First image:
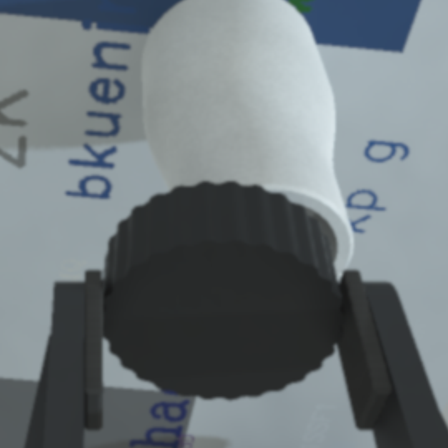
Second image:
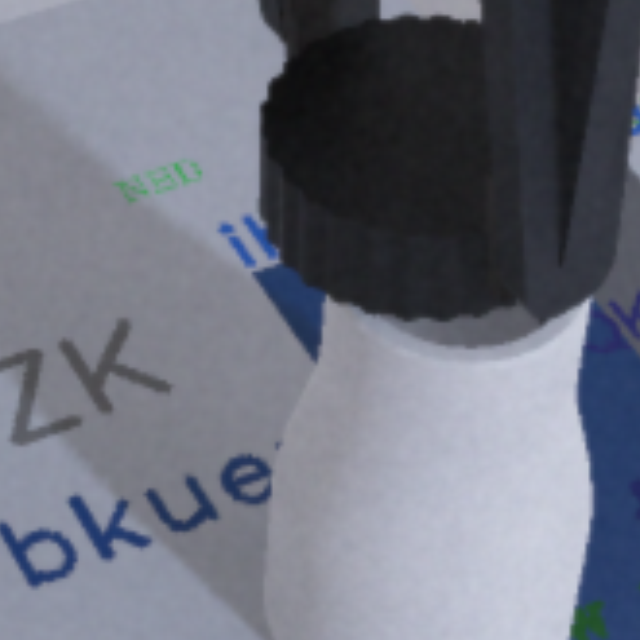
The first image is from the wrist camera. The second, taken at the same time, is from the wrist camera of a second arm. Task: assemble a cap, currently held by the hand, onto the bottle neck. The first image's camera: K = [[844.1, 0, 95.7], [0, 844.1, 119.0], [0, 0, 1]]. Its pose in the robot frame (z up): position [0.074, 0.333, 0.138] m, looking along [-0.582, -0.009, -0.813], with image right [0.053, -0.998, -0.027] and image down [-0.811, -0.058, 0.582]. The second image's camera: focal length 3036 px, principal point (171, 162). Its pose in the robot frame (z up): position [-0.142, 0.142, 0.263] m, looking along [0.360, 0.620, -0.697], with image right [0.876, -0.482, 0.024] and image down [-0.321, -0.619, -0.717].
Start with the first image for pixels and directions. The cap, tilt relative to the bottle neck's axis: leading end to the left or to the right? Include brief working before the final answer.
Leading end at (217, 265)
10 mm back along its center line: (220, 320)
If it were straight, that would be at (223, 319)
The difference has a component of 3.4 px to the left
At about 7.49 px/mm, that's 3.4 / 7.49 = 0.5 mm
Its back end leans asin(0.5 / 10) = 3° that way, so its leading end points to the right
Final answer: right
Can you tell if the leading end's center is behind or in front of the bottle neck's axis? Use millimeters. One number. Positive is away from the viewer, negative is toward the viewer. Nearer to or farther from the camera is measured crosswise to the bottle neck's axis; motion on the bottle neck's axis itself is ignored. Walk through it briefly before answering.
The first image: leading end at (217, 265), bottle neck at (263, 254)
The second image: leading end at (422, 205), bottle neck at (460, 267)
Let g be the gap along the axis, d the offset away from the first image's camera, and s the offset to the right in the first image
s ≈ -6.9 mm
In the first image it looks 0.5 mm out along the axis: 0.71 g + 0.7 d + 0.03 s = 0.5
In the second image it looks 5.6 mm out along the axis: 0.7 g - 0.57 d - 0.43 s = 5.6
Solving: g = 2.5 mm, d = -1.5 mm
Final answer: -1.5
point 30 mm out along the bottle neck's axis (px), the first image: (298, 436)
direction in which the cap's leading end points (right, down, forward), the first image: [0.07, -0.59, 0.80]
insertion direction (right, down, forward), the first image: [0.03, -0.58, 0.81]
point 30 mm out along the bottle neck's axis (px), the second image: (490, 39)
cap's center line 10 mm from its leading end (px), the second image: (426, 130)
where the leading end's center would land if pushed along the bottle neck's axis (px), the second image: (420, 223)
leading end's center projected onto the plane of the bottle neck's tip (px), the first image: (215, 253)
